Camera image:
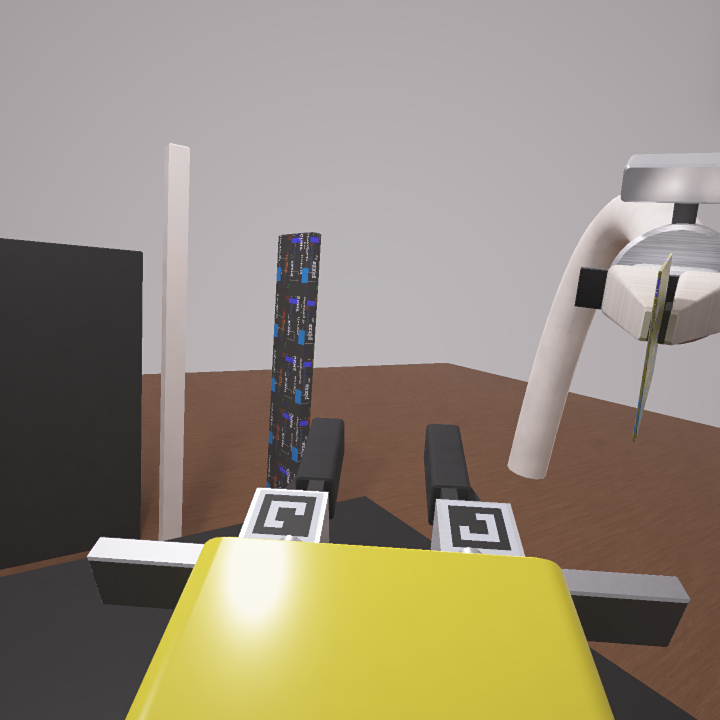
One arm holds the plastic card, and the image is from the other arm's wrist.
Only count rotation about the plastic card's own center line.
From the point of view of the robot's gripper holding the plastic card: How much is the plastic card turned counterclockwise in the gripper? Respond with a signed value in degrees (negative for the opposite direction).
-2.8
